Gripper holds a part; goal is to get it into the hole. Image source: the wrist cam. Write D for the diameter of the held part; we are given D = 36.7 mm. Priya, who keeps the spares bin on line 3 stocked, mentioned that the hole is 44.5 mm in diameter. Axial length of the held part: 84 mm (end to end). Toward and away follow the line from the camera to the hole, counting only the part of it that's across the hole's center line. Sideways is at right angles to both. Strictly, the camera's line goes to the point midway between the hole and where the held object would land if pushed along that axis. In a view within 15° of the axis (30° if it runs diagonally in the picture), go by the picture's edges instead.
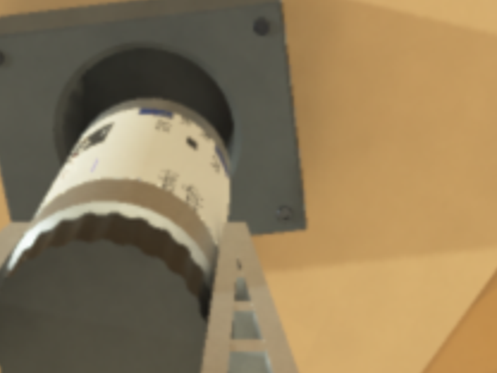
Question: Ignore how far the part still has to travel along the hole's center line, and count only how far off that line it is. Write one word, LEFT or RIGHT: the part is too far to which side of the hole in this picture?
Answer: RIGHT
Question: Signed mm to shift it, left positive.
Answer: 4.4 mm
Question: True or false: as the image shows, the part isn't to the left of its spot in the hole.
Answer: True
